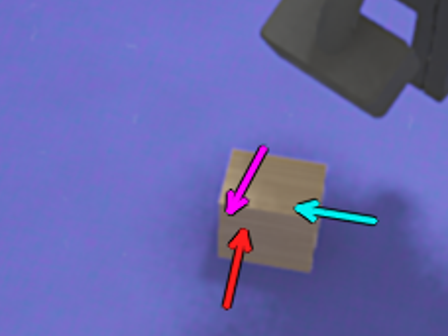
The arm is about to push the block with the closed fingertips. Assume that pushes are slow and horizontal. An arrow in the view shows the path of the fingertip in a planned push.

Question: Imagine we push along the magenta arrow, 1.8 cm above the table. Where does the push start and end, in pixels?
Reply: From [263, 148] to [230, 210]

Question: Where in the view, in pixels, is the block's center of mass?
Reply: [271, 211]

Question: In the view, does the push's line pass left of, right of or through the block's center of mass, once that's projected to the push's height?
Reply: Left of it

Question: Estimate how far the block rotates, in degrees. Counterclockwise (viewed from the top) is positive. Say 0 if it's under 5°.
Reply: 52
